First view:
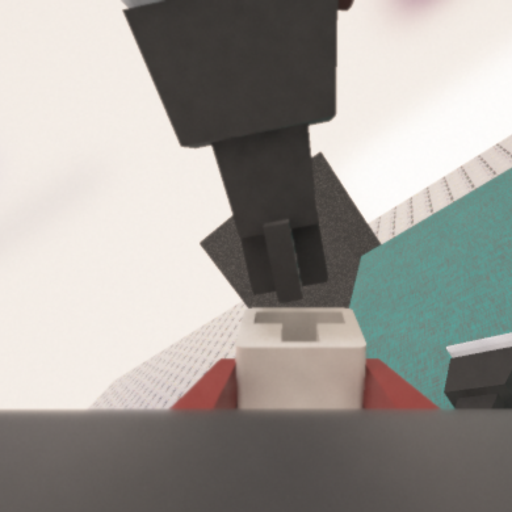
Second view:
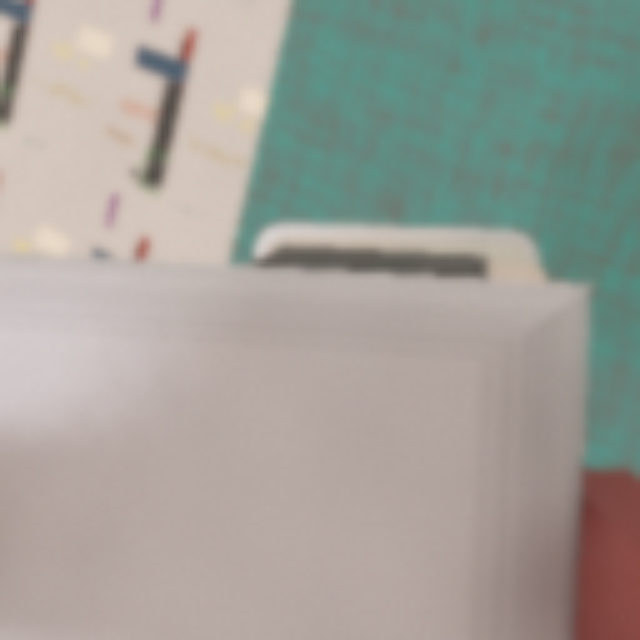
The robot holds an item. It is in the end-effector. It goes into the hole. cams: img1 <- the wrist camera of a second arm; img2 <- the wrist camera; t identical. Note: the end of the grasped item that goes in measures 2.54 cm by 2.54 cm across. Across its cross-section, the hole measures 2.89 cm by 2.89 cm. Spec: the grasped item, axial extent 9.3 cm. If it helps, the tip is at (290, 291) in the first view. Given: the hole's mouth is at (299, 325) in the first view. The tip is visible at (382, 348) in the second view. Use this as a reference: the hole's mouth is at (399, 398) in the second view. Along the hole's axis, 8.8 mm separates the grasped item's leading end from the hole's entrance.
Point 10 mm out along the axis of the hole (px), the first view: (299, 294)
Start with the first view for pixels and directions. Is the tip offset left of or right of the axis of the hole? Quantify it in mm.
2.8 mm left
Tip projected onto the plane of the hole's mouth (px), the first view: (290, 317)
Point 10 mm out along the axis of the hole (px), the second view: (402, 414)
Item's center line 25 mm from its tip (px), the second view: (348, 383)
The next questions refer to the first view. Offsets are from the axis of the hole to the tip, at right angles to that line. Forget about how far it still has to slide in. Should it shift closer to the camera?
Yes
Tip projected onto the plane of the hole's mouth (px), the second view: (380, 336)
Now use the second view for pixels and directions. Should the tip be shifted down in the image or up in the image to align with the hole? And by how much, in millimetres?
8.2 mm down
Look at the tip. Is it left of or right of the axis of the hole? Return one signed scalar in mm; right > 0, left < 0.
-2.6
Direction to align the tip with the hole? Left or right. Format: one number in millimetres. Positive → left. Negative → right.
-2.6
